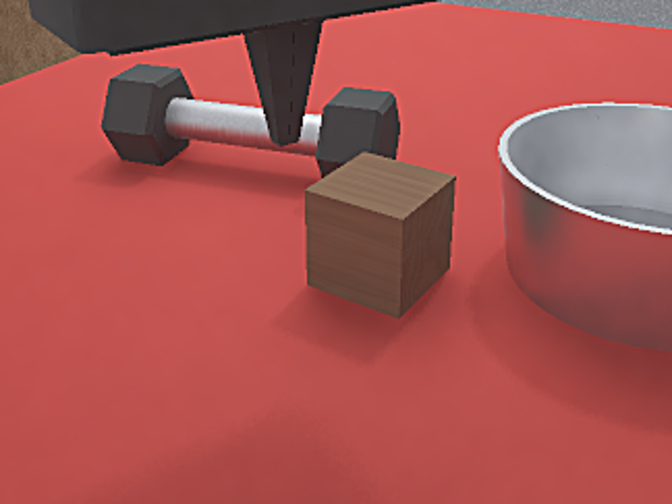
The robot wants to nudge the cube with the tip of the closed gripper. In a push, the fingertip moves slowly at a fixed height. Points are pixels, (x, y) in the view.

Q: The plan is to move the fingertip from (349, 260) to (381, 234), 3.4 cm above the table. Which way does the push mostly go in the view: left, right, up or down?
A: right

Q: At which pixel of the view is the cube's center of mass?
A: (380, 230)

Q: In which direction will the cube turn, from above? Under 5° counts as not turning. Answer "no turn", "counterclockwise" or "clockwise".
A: counterclockwise
